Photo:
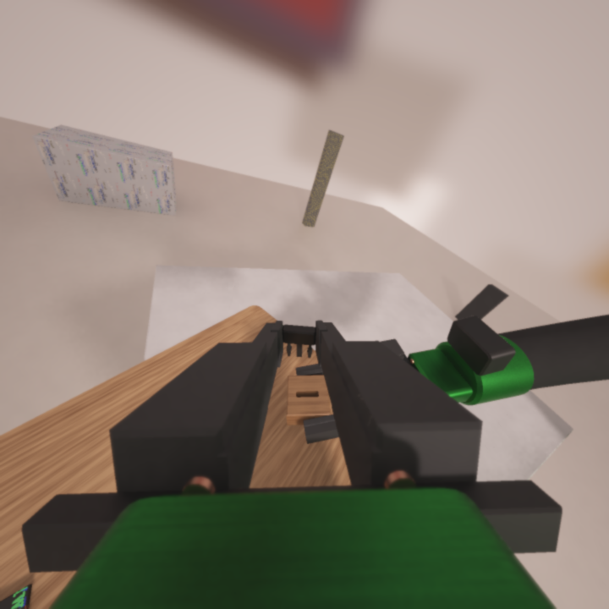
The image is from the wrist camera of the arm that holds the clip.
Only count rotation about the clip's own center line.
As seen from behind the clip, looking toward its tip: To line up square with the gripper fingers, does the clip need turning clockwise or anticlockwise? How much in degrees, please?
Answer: 7° anticlockwise
